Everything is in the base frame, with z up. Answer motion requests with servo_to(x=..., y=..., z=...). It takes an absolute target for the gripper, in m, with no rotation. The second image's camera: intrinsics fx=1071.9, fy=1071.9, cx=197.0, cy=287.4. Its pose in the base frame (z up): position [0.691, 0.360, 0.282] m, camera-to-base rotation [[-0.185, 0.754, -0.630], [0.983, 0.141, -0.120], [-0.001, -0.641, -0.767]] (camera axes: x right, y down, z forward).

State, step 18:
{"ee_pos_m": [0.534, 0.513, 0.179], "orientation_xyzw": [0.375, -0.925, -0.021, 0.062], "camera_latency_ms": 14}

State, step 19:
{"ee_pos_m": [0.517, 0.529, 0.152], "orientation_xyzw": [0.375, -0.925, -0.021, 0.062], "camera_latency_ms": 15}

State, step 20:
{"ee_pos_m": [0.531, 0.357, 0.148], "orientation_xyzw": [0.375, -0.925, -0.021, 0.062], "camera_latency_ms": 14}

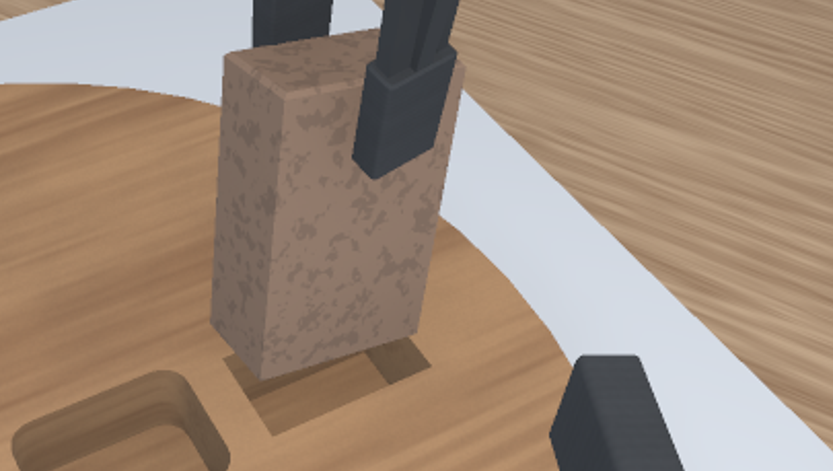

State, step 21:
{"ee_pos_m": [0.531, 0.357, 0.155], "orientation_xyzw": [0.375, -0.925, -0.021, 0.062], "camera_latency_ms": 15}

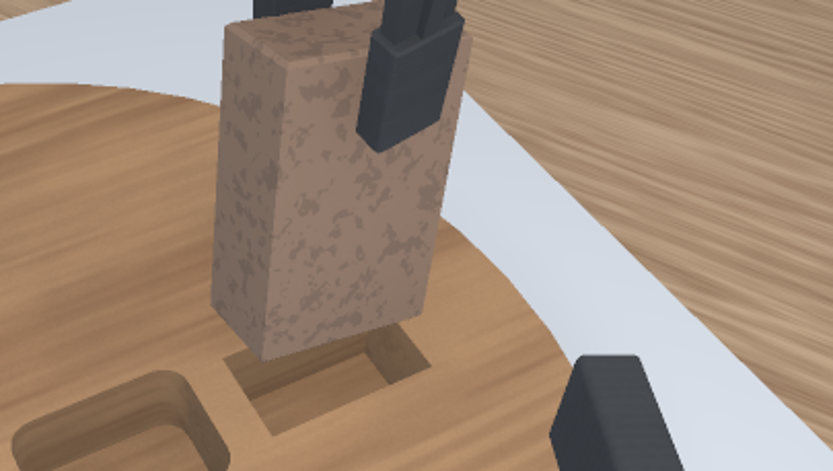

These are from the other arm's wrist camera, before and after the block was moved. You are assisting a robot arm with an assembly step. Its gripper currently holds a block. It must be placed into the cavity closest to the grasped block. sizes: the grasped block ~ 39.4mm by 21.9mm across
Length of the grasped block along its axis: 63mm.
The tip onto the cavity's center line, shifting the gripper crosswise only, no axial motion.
servo_to(x=0.534, y=0.361, z=0.155)
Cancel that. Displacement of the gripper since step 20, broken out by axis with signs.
[0.000, 0.000, 0.007]
